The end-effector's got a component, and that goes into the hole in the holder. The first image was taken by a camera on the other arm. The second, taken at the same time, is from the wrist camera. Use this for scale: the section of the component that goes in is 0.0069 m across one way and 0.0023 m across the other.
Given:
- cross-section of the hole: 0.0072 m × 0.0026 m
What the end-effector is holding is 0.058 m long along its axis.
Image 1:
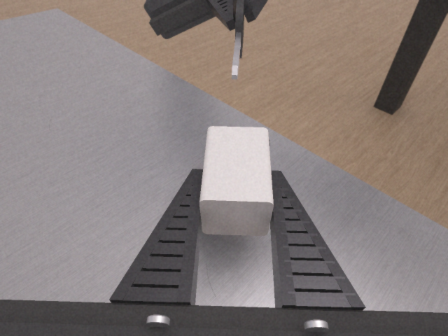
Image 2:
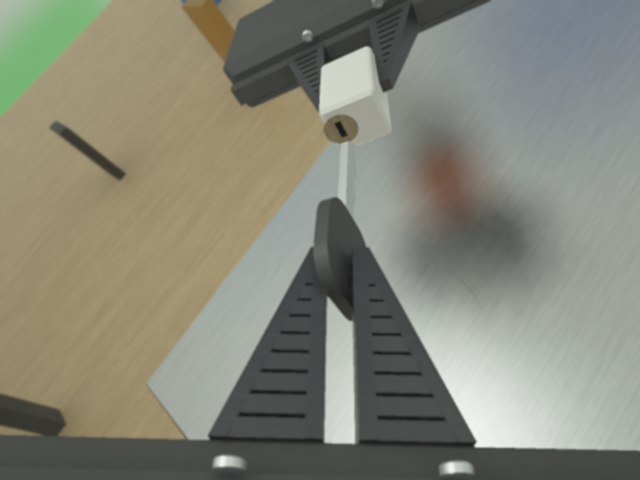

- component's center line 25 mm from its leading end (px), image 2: (347, 202)
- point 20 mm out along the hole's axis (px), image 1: (251, 110)
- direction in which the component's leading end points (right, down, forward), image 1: [-0.08, 0.76, -0.65]
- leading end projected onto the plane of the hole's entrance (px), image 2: (348, 97)

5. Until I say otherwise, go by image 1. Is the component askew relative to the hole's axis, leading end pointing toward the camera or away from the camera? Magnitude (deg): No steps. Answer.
0 degrees
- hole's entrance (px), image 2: (341, 129)

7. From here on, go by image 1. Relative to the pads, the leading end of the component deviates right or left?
left
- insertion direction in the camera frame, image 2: [0.03, -0.75, 0.66]
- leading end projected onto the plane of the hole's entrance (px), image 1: (233, 121)
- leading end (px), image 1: (234, 77)
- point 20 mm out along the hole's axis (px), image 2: (341, 164)

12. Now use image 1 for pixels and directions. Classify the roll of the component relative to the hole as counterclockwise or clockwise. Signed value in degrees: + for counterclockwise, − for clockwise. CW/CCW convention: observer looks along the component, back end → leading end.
-1
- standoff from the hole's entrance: 27 mm

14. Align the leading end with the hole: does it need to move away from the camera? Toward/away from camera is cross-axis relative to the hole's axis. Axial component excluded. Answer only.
yes

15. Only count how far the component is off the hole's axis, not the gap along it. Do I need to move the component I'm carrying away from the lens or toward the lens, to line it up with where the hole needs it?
I need to move it away from the lens.
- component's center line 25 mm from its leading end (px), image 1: (237, 45)
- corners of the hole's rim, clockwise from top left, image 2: (333, 123), (340, 120), (348, 135), (341, 138)
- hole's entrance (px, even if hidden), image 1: (252, 144)
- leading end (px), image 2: (349, 144)

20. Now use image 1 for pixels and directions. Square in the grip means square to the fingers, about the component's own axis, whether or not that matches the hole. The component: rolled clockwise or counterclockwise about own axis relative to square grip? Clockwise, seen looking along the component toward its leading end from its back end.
counterclockwise
